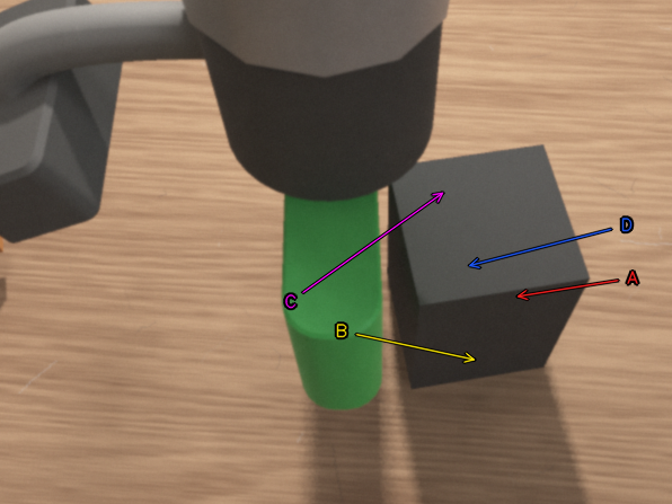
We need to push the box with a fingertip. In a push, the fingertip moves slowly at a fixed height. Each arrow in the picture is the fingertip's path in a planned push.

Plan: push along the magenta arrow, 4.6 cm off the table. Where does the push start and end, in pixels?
From (303, 292) to (442, 193)

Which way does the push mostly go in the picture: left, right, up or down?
right

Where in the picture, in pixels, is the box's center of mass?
(472, 275)

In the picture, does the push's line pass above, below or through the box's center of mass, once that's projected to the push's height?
Above it

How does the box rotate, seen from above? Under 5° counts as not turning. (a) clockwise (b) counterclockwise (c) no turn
a
